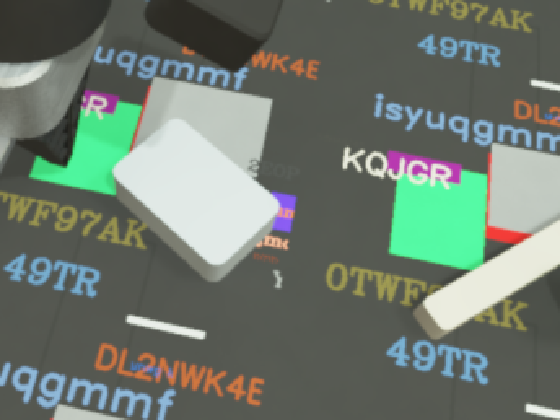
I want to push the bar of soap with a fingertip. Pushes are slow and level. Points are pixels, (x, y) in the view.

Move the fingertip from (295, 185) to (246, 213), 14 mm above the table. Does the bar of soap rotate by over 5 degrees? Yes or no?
Yes
